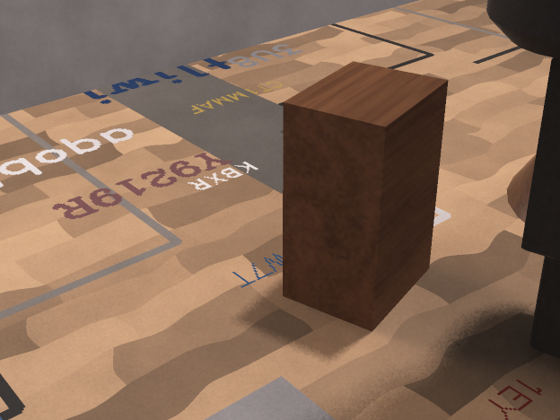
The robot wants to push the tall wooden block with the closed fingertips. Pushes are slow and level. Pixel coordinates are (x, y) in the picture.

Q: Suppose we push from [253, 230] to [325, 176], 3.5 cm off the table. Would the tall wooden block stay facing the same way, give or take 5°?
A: No.
